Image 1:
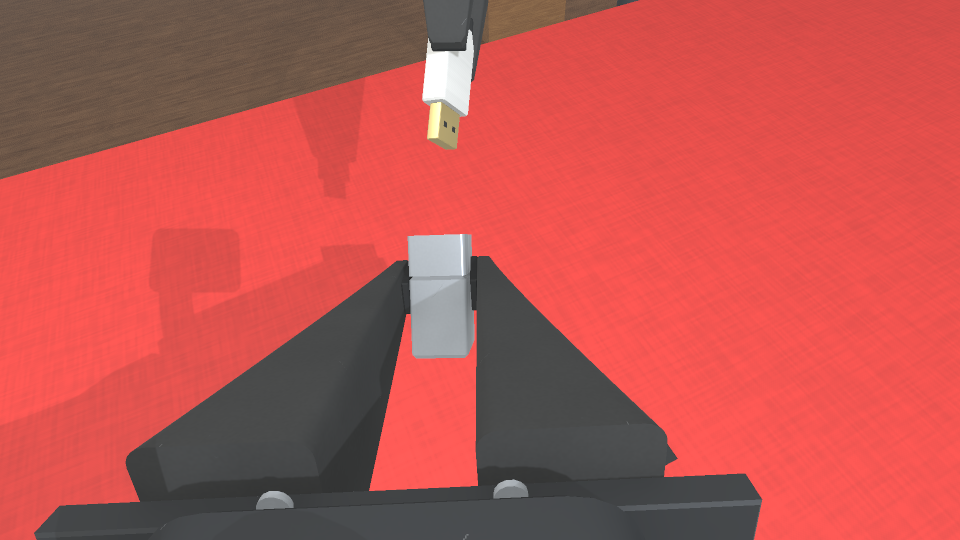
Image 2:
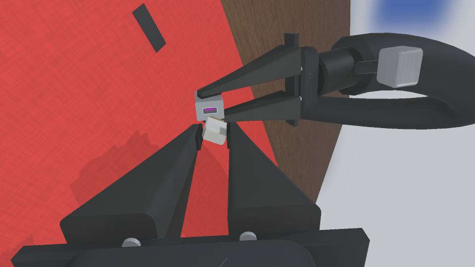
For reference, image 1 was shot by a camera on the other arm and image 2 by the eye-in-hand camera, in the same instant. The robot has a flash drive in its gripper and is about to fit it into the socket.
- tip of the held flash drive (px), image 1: (442, 144)
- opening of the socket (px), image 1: (441, 235)
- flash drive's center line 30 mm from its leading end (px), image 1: (450, 56)
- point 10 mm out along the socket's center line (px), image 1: (440, 205)
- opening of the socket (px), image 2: (210, 110)
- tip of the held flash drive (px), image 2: (216, 120)
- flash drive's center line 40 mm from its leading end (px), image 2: (214, 137)
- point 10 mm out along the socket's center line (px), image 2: (210, 114)
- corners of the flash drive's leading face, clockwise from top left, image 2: (210, 115), (224, 120), (222, 125), (208, 120)
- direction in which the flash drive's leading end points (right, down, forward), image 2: [-0.04, -0.32, 0.95]
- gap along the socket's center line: 30 mm
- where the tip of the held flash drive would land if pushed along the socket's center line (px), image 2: (213, 108)
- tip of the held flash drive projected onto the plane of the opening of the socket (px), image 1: (445, 234)
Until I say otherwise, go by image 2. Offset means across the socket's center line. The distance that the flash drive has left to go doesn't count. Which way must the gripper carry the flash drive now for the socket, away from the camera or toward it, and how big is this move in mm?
Away from the camera, 1 mm.
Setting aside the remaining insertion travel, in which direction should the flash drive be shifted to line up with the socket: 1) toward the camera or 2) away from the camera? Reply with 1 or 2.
2
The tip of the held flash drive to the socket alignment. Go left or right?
left
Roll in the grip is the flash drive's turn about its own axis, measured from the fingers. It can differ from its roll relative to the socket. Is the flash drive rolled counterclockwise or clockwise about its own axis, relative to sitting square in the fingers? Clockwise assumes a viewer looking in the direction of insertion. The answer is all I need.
clockwise
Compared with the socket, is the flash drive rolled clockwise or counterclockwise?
clockwise
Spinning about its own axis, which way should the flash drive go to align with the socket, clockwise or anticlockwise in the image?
It should go anticlockwise.
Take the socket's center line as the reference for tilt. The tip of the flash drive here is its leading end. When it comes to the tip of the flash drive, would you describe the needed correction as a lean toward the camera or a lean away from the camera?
Toward
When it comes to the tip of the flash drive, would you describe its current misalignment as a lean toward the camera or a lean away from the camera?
Away
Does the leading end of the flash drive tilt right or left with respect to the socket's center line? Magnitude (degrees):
right, 6°
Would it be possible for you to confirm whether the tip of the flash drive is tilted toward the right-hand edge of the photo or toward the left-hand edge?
It is tilted toward the right-hand edge.
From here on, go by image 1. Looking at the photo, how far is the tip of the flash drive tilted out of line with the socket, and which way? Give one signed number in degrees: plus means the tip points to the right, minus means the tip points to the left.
-7°
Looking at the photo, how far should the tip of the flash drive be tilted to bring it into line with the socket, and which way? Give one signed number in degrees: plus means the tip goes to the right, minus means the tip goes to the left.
7°
